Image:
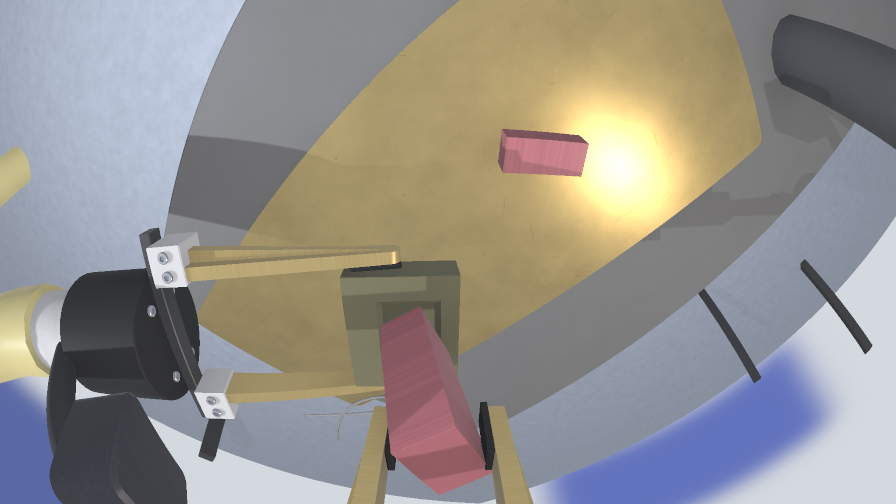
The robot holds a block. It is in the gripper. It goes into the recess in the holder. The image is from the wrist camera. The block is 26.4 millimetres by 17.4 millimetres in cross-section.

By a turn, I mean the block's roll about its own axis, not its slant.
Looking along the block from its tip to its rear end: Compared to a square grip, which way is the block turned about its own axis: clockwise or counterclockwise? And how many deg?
clockwise, 26°
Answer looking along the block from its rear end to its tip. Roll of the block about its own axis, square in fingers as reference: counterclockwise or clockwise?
counterclockwise
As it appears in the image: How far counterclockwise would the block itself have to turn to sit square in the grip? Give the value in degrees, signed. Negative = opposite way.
-26
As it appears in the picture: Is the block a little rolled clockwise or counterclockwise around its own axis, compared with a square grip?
counterclockwise
